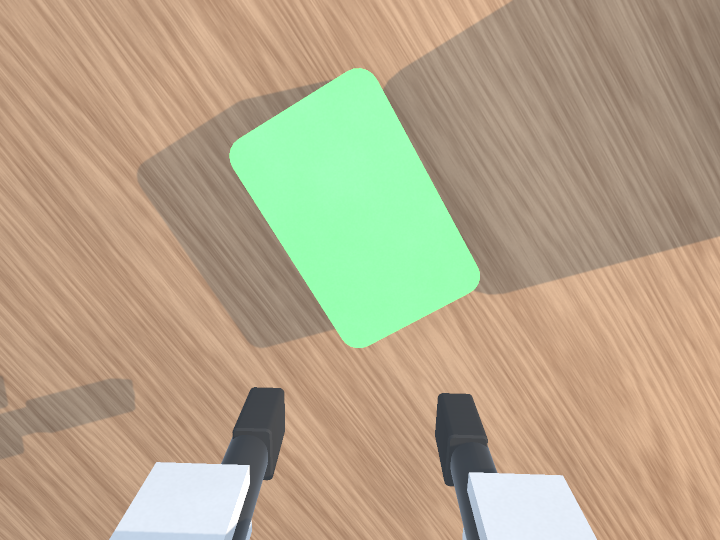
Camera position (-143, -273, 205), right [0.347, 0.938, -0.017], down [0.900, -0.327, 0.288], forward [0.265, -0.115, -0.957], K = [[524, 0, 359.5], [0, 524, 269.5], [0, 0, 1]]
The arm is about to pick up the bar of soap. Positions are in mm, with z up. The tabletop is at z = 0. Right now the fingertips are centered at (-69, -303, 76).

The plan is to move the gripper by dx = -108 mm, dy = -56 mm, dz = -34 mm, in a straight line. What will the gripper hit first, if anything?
Nothing

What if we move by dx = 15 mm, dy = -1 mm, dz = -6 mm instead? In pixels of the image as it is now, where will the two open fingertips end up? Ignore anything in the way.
(305, 444) and (447, 448)

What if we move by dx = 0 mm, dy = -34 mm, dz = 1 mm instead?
(175, 447) and (323, 452)

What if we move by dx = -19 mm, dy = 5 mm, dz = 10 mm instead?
(268, 364) and (437, 369)

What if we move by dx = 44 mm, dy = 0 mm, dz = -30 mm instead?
(344, 467) and (462, 470)

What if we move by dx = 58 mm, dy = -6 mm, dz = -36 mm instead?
(343, 492) and (455, 496)

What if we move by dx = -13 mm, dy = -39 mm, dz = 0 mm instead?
(137, 414) and (287, 418)

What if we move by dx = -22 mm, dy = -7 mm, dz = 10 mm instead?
(221, 367) and (389, 372)
